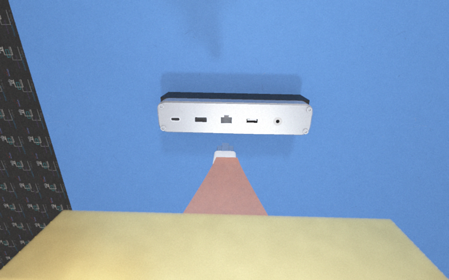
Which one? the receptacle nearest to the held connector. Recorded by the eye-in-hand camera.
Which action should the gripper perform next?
It's lined up and straight, so push it straight in.
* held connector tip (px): (225, 149)
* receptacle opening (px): (226, 120)
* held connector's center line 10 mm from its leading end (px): (225, 155)
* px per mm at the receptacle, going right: 0.9
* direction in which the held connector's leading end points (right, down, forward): [0.02, -0.37, 0.93]
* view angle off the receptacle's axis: 17°
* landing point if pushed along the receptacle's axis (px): (226, 120)
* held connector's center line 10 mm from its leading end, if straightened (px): (225, 155)
